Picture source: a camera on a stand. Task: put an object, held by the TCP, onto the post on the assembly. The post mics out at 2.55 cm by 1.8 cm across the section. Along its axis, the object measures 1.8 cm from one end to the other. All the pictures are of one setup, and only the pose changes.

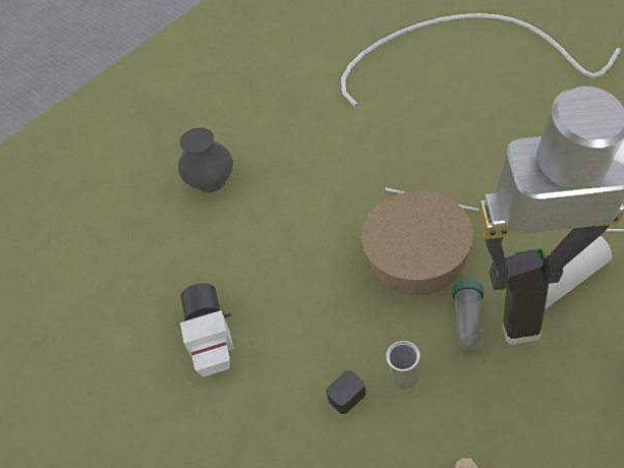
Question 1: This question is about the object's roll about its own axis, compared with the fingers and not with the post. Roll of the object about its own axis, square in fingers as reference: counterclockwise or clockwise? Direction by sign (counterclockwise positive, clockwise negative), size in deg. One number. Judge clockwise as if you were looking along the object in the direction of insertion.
-2
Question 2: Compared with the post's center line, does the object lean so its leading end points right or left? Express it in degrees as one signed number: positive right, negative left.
16
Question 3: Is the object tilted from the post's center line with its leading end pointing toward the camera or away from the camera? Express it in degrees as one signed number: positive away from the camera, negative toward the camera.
-11
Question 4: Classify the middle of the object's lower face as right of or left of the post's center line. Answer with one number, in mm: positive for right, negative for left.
-1.8

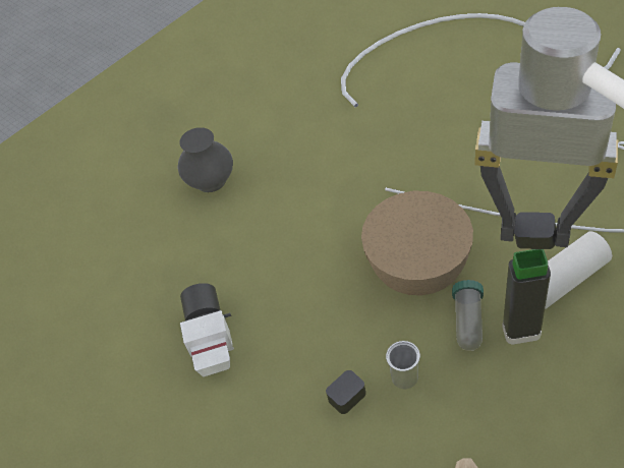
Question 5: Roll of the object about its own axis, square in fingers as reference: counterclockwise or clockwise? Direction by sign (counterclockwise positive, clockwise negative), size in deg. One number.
0
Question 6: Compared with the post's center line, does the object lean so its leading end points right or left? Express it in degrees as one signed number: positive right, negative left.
9
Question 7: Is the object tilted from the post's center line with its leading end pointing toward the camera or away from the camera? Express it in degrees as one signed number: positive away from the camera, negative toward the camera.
7
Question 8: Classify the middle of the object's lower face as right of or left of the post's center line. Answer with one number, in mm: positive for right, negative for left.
2.0

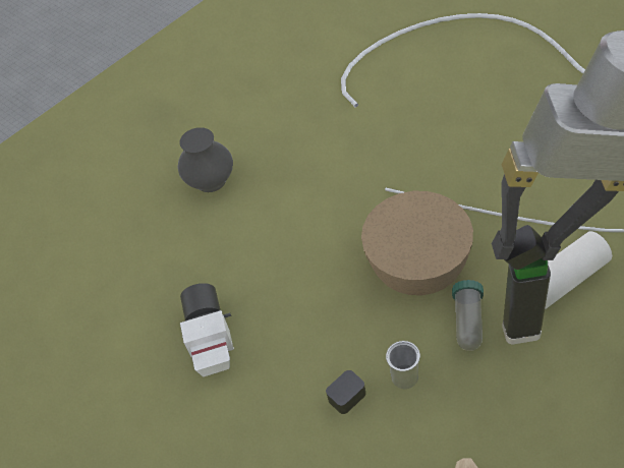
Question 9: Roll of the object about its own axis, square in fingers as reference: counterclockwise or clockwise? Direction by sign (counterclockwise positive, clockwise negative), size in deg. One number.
0
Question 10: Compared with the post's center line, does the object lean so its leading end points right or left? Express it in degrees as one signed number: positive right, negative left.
29
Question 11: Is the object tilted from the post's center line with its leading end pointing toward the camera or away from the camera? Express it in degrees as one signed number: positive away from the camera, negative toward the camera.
12
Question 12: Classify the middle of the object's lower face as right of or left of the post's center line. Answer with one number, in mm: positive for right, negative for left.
-3.5

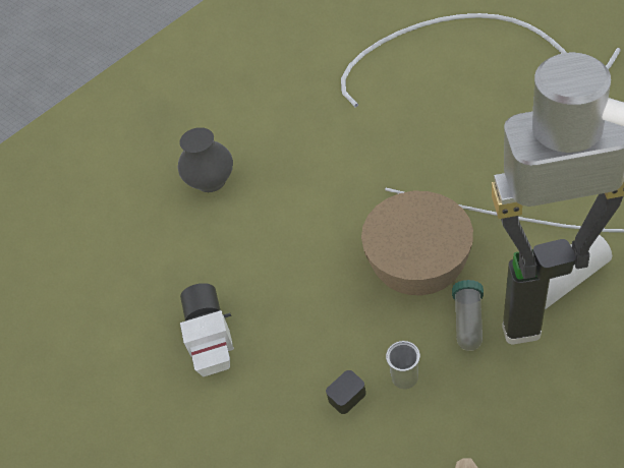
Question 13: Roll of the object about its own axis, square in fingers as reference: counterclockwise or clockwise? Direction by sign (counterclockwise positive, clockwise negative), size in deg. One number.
8
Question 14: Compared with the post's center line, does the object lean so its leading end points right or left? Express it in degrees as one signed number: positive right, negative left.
-4
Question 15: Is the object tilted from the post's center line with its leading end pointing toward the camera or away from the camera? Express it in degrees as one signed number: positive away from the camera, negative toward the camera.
-1
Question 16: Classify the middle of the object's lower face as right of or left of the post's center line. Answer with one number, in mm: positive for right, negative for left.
16.7

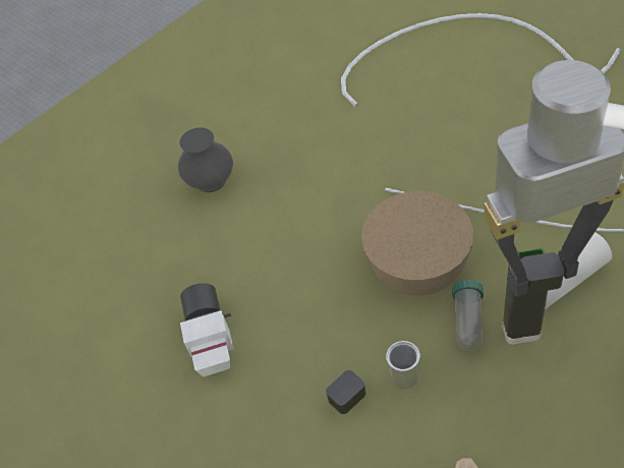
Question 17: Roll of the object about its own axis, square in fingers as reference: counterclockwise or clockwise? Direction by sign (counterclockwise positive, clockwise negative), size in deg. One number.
-12
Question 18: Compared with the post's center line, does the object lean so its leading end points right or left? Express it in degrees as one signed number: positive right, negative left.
0
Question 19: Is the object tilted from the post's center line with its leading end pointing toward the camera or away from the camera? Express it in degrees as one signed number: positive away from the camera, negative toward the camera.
0
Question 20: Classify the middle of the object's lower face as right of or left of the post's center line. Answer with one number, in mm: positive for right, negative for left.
9.7

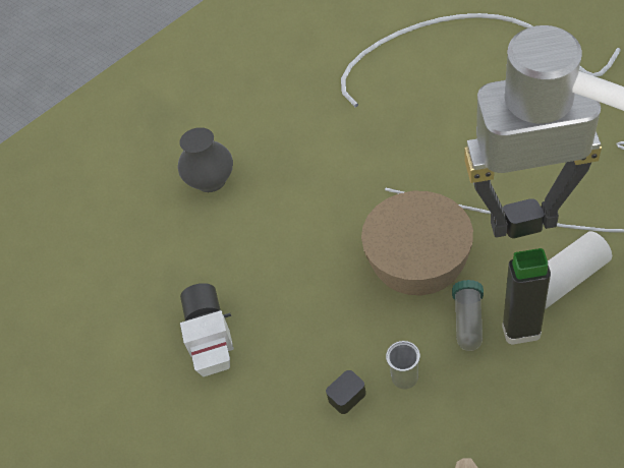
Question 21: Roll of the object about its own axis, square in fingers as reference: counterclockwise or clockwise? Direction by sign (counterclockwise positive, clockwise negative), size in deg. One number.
8
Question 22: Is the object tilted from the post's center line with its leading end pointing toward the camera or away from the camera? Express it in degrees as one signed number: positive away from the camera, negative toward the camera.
-7
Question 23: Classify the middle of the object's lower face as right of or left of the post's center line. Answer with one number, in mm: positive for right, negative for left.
-10.3

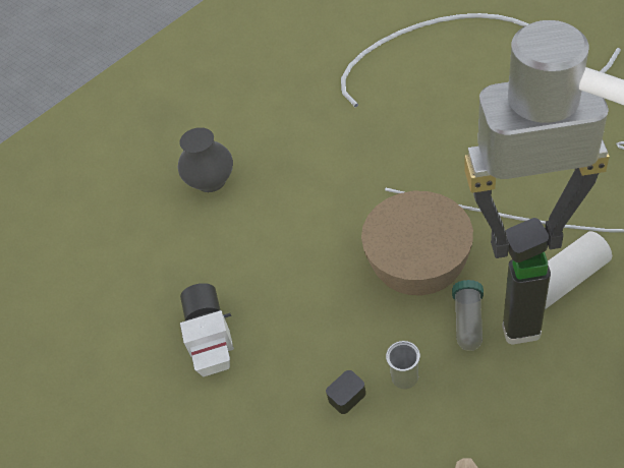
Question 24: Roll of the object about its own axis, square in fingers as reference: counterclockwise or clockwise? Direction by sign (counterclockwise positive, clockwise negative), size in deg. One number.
13
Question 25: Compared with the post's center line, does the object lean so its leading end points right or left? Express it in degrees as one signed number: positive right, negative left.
1
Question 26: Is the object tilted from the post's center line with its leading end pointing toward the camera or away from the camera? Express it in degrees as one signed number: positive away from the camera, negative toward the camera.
10
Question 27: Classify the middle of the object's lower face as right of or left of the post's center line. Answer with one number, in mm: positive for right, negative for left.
-5.2

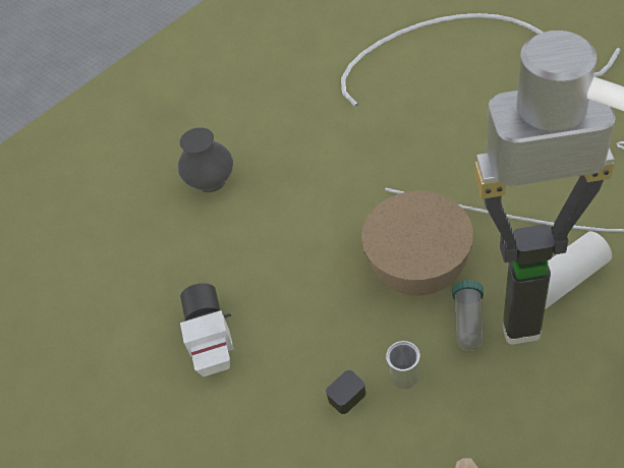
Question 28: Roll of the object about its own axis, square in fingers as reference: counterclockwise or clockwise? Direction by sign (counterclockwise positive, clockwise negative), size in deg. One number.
0
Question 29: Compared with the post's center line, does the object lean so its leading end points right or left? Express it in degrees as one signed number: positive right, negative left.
0
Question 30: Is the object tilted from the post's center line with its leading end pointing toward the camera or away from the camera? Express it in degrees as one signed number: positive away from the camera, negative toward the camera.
0
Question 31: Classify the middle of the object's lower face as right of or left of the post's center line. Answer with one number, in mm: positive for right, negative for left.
0.0
